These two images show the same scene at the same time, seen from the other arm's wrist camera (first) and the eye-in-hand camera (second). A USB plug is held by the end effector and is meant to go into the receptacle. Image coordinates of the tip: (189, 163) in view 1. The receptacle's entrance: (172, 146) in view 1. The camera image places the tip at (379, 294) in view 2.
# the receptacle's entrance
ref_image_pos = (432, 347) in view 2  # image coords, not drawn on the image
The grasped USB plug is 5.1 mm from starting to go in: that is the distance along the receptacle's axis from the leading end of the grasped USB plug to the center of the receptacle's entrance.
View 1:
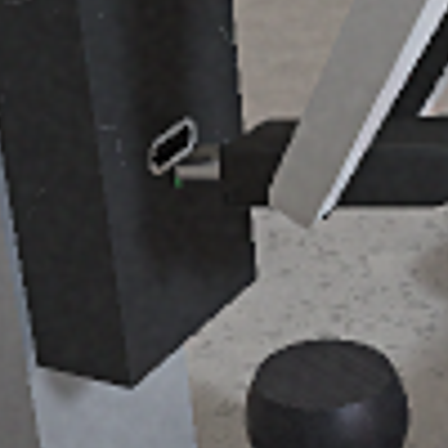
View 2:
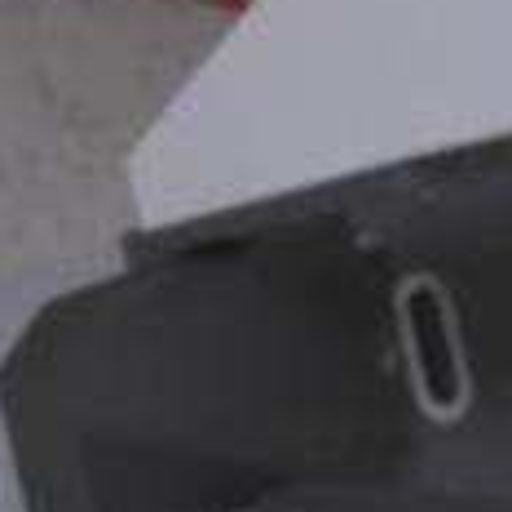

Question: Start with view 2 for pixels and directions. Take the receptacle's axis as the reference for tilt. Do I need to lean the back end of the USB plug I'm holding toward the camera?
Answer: No.
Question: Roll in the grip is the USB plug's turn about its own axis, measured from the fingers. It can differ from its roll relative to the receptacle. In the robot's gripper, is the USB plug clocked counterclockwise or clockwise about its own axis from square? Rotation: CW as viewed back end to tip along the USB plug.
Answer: Clockwise
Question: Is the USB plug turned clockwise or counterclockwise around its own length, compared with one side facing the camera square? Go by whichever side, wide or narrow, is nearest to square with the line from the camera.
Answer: Clockwise
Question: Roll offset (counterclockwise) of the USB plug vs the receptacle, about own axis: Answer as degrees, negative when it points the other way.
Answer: -8
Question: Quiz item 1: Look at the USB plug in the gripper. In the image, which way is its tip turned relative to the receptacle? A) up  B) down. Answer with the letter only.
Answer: A
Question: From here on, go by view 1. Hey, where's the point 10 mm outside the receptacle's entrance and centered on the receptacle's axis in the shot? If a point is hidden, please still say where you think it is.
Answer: (243, 156)
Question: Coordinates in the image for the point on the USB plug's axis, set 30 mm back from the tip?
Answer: (440, 160)
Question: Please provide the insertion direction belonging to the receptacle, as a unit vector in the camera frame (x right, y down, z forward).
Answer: [-0.78, -0.20, 0.60]
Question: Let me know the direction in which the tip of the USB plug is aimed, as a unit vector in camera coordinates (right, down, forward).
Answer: [-0.84, -0.06, 0.54]
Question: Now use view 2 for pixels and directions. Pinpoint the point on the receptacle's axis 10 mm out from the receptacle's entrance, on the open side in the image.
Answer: (348, 367)
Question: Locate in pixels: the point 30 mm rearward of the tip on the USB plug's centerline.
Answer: (121, 419)
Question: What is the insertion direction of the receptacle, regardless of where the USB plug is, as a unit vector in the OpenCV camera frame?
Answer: [0.65, -0.15, 0.75]
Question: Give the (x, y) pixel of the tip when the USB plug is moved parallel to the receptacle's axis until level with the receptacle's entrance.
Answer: (422, 285)
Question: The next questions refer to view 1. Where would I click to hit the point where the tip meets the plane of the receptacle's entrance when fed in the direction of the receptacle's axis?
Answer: (152, 157)
